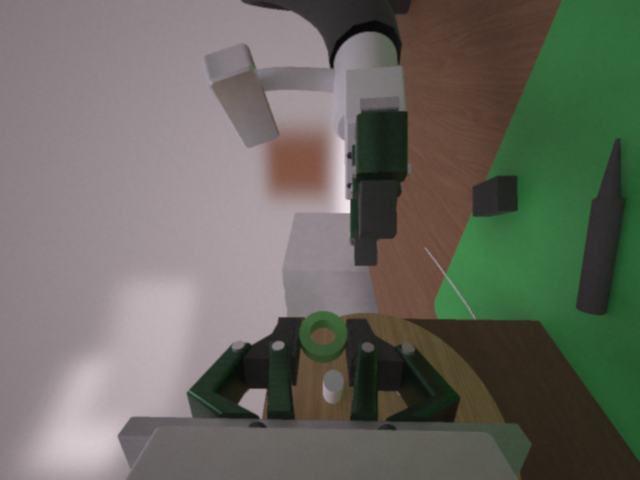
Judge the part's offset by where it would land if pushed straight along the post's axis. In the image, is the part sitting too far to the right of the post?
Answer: No
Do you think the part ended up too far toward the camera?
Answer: No
